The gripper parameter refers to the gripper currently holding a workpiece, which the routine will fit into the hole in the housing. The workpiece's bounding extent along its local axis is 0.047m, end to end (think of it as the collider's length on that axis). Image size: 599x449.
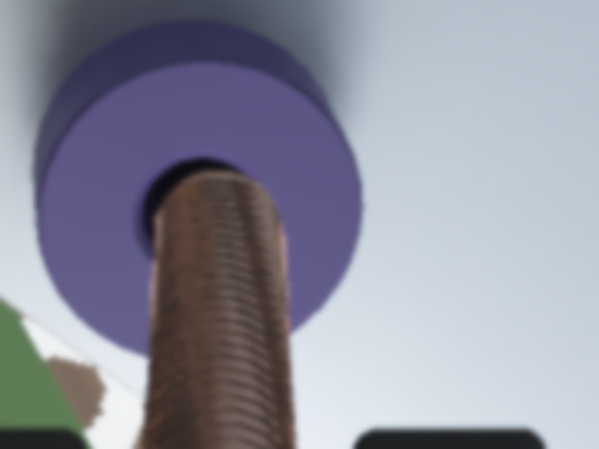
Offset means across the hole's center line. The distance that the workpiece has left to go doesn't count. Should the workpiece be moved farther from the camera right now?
Yes

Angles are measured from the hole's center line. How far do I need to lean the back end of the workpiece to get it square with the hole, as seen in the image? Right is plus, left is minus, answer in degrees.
6.6°

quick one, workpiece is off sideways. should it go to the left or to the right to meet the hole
to the left
